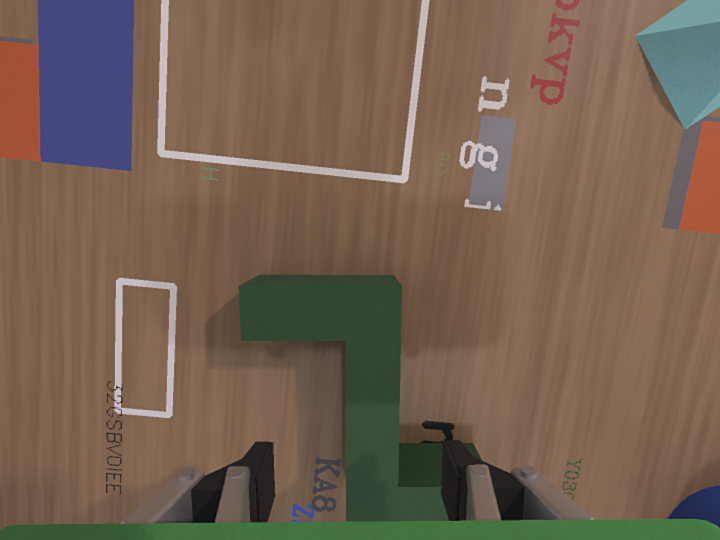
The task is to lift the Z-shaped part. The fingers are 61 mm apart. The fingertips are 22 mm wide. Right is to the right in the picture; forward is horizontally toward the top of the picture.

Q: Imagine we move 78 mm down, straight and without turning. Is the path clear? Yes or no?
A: No

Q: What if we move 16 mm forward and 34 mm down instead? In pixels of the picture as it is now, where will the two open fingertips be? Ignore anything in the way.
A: [290, 383] and [425, 383]

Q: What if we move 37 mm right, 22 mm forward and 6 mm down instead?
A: [376, 403] and [539, 402]

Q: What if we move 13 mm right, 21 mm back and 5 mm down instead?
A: [312, 509] and [470, 507]

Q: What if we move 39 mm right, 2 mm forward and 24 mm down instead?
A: [377, 425] and [518, 424]

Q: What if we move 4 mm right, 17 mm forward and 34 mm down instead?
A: [299, 383] and [434, 382]

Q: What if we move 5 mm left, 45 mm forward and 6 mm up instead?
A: [250, 356] and [435, 355]

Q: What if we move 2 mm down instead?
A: [275, 465] and [440, 464]

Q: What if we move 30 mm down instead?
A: [290, 422] and [425, 421]
